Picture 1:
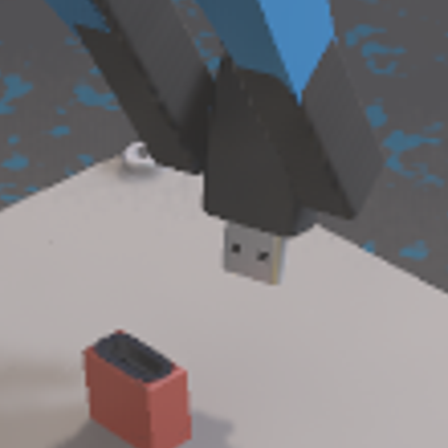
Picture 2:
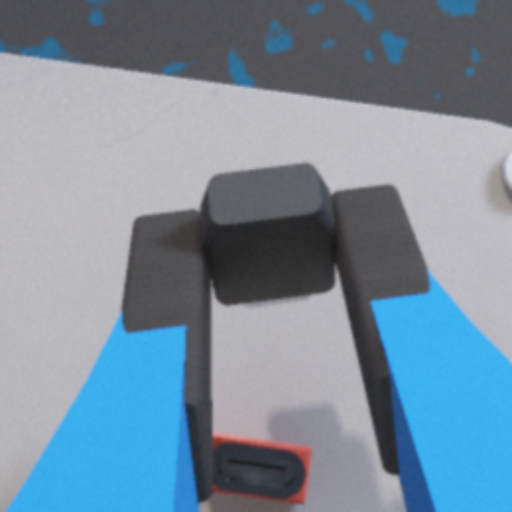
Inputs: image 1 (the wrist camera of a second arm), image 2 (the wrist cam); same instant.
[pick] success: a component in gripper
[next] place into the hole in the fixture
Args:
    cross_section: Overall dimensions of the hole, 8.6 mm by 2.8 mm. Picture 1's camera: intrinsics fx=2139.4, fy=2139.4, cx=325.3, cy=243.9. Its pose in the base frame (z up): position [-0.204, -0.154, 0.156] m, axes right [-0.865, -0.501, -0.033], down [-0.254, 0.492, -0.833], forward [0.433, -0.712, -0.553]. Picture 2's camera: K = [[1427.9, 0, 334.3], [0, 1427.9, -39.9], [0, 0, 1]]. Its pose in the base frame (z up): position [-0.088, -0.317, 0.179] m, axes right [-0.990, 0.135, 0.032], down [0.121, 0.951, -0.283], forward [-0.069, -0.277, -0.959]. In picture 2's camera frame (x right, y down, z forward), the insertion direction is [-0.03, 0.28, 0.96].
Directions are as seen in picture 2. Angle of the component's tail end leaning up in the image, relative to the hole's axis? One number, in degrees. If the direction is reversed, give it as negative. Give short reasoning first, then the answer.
Leading end at [276, 294]
20 mm back along its center line: [268, 226]
If it were straight, that would be at [275, 282]
The difference has a component of 56.4 px up in the image
At about 10.22 px/mm, that's 56.4 / 10.22 = 5.5 mm
Its tail end leans asin(5.5 / 20) = 16° that way, so its leading end points down in the image
=> 16

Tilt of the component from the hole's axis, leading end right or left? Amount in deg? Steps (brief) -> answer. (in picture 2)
Leading end at [276, 294]
20 mm back along its center line: [268, 226]
If it were straight, that would be at [275, 282]
The difference has a component of 7.4 px left
At about 10.06 px/mm, that's 7.4 / 10.06 = 0.7 mm
Its tail end leans asin(0.7 / 20) = 2° that way, so its leading end points right
=> right, 2 degrees

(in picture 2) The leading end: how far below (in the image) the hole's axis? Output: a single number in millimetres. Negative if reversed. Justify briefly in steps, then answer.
Leading end at [276, 294], hole at [256, 470]
Gap along the axis ≈ 1.4 mm
Pushed straight in, it lands at [276, 295]
Its miss has a component of 175.2 px up in the image
Scale that way ≈ 9.37 px/mm
Offset = 175.2 / 9.37 = 18.7 mm
=> -18.7

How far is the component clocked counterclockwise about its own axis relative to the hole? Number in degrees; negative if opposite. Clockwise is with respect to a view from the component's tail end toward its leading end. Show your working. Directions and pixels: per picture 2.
Across its leading end, its midline runs from [240, 299] to [312, 289]
Matched to the hole, that would run from [240, 289] to [312, 299]
So it's rolled about 15° counterclockwise
=> 15
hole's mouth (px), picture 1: [133, 357]
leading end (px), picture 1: [252, 276]
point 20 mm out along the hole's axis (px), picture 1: [118, 207]
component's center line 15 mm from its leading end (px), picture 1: [264, 154]
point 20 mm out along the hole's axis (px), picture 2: [251, 482]
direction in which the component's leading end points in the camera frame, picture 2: [0.01, 0.54, 0.84]
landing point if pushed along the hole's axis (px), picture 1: [252, 286]

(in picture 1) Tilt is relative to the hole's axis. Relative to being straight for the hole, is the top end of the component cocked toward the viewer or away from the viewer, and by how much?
Away from the viewer, 13°
